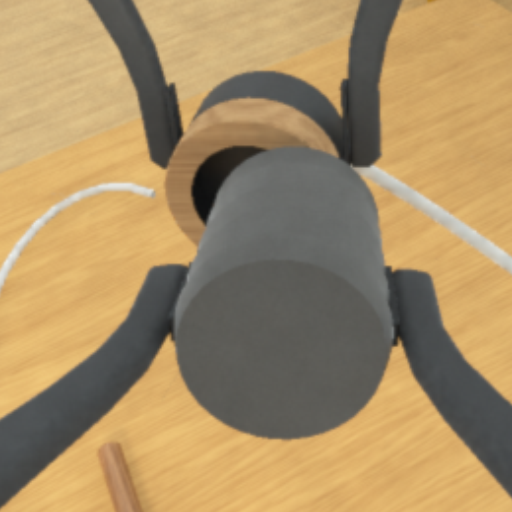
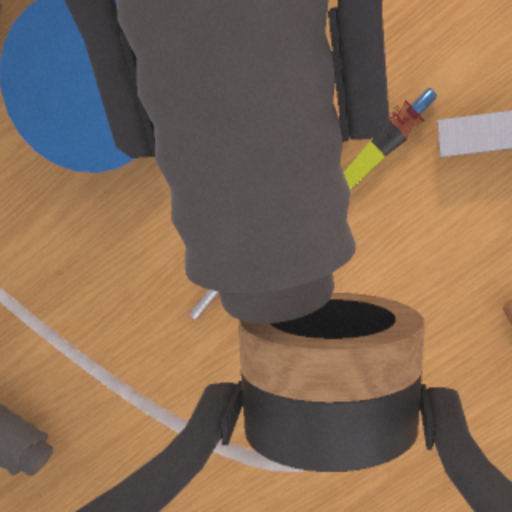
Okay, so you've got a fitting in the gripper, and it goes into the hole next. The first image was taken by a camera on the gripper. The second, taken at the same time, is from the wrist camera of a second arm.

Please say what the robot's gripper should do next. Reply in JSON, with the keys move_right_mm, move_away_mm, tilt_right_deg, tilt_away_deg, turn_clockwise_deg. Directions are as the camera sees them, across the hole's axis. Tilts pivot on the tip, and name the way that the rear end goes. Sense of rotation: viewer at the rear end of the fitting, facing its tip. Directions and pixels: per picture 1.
{"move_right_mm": -9.5, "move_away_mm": 3.6, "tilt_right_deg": -3, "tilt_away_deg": 12, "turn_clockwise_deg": 0}
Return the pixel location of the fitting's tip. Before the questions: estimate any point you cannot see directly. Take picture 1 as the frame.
(297, 209)
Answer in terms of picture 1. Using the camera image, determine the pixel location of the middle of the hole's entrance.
(250, 199)
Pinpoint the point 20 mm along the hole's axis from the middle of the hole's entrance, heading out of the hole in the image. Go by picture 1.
(230, 256)
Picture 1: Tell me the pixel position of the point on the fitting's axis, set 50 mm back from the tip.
(282, 342)
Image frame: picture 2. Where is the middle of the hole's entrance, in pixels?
(332, 317)
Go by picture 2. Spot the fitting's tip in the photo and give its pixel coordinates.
(278, 297)
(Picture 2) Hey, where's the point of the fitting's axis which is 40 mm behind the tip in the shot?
(236, 66)
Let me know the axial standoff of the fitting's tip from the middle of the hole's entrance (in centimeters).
0.4 cm
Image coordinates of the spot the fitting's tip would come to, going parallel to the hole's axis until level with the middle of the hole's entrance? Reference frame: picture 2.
(279, 316)
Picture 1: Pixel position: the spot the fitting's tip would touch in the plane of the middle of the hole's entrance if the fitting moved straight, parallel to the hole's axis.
(300, 199)
